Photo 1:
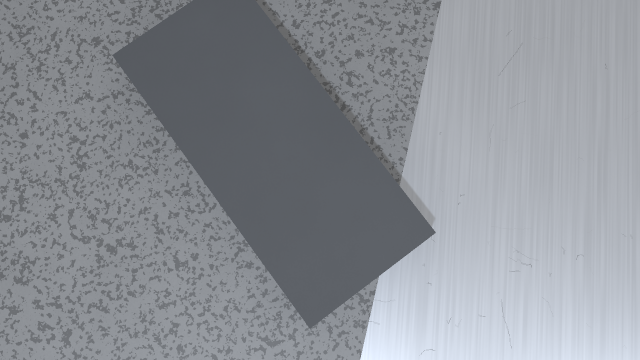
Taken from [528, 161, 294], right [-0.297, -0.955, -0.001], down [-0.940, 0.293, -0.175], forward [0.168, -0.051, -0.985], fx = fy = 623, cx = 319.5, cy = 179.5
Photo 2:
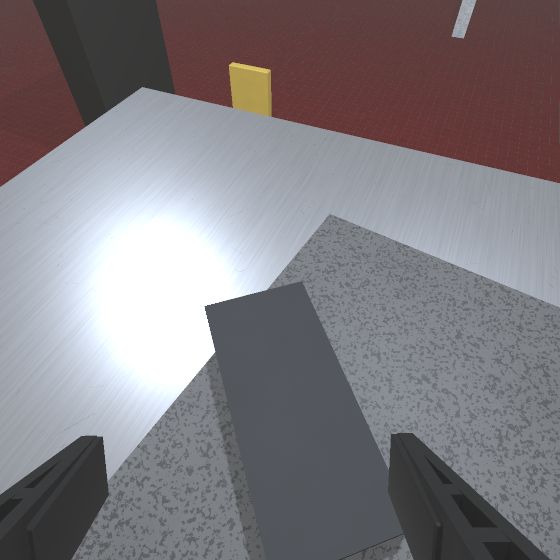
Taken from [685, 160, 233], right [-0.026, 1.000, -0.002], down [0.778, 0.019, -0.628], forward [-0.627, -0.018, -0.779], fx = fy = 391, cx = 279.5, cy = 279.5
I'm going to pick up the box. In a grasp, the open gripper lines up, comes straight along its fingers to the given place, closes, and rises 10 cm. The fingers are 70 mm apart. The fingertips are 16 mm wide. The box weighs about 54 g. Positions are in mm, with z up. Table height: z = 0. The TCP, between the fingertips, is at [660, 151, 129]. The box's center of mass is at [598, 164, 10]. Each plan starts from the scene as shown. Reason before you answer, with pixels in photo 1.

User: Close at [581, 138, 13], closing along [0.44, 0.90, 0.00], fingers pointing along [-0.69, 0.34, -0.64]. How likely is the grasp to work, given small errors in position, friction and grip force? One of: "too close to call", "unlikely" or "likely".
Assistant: Open fingertips: [259, 152] and [409, 174]
Their height above the table: 13 mm
Way in: a finger hits the box at [255, 102].
Answer: unlikely

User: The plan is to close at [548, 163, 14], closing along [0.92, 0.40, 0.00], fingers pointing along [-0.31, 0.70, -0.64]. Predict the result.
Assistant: Open fingertips: [253, 191] and [355, 310]
Their height above the table: 14 mm
Way in: a finger hits the box at [279, 153].
Answer: A finger hits the box on the way in.
